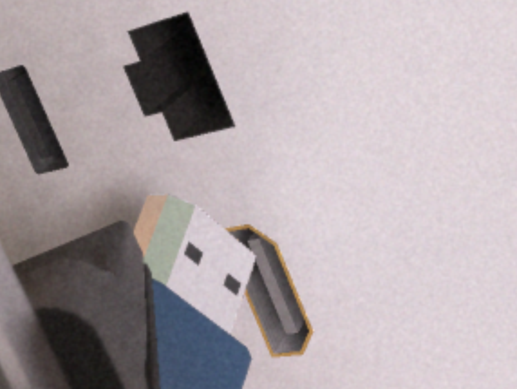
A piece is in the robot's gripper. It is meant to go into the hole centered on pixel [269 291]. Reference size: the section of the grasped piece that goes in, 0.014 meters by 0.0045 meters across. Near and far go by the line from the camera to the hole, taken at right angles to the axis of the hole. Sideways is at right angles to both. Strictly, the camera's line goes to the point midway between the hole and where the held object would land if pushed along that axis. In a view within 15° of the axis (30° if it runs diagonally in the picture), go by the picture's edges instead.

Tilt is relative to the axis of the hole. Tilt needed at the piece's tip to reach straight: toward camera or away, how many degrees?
Away, 30.0°

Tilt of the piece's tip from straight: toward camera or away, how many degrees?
Toward, 30.0°

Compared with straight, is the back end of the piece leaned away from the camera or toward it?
Away from the camera

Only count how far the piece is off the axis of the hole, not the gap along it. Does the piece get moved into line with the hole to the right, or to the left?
right

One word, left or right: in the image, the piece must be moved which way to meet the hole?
right

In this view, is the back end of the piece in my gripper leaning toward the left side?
No

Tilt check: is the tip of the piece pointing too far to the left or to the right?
left

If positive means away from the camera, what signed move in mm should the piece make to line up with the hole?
+6.0 mm
